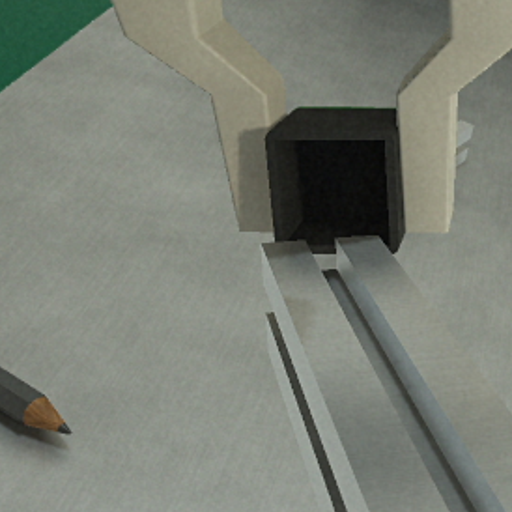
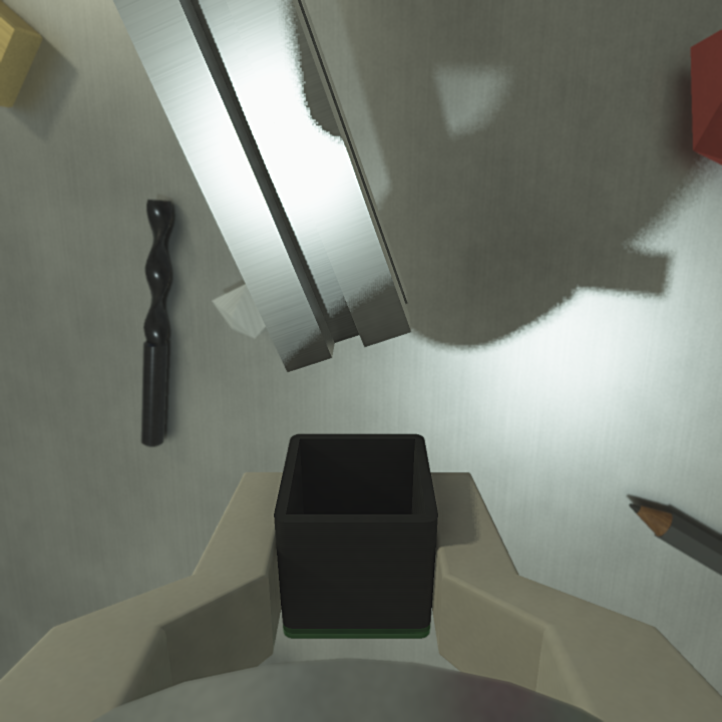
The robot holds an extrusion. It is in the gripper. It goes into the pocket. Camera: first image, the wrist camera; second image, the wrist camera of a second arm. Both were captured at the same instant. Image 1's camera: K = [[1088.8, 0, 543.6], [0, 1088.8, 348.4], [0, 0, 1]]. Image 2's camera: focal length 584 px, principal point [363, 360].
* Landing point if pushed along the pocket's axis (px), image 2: [352, 431]
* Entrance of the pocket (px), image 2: [356, 472]
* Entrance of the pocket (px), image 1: [333, 193]
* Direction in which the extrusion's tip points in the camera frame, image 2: [0.35, 0.85, 0.39]
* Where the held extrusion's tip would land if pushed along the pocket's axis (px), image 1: [342, 257]
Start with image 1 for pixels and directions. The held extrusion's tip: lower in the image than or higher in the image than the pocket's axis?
Lower
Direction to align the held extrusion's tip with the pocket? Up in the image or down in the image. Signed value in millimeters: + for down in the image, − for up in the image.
-12.6
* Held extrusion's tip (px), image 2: [351, 327]
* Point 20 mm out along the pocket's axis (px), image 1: [311, 224]
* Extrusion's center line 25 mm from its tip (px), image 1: [349, 346]
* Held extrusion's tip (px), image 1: [322, 293]
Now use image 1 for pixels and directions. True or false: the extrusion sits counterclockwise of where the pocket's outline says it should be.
False.
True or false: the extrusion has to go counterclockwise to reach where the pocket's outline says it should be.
True.
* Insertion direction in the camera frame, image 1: [0.01, -0.39, 0.92]
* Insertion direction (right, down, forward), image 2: [0.00, 0.91, 0.42]
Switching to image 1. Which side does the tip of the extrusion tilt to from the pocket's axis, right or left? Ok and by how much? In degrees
Left, 20.2°
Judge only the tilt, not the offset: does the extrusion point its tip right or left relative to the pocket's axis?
Left
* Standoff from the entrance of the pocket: 20.0 mm
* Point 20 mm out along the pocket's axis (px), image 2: [356, 359]
